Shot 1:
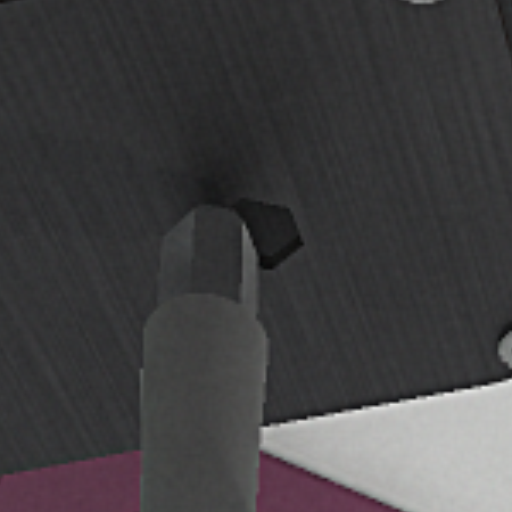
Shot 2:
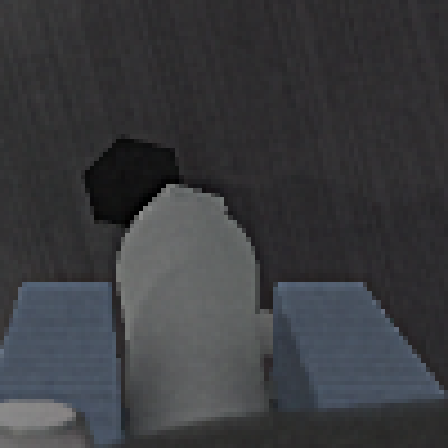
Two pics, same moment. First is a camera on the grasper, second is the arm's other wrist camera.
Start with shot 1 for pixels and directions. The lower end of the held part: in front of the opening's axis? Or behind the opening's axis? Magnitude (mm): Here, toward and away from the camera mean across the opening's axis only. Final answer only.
In front, 2.4 mm

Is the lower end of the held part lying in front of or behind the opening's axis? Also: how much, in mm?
In front, 2.4 mm

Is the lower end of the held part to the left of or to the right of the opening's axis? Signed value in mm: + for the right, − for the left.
-4.5

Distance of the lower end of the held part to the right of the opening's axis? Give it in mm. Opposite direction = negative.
-4.5

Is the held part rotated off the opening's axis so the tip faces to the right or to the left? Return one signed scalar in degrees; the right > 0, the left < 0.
-2

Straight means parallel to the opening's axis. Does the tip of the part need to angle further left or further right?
Further right
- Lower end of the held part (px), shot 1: (211, 229)
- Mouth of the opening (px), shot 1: (256, 234)
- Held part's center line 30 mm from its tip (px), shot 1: (200, 453)
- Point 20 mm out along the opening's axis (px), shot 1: (246, 374)
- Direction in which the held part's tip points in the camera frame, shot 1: [-0.04, -0.74, 0.67]
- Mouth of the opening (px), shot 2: (134, 187)
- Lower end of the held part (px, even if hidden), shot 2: (183, 227)
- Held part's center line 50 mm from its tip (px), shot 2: (198, 403)
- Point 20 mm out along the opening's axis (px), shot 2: (143, 244)
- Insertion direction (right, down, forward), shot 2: [0.00, -0.28, 0.96]
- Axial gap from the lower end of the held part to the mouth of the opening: 2.8 mm
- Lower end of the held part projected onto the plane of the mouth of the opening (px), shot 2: (181, 219)
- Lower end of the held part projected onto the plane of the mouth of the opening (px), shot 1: (213, 211)

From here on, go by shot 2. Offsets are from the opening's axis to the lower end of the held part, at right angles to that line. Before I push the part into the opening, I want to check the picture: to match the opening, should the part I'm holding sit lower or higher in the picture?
higher

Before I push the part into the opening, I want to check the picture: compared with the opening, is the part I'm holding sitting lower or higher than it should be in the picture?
lower
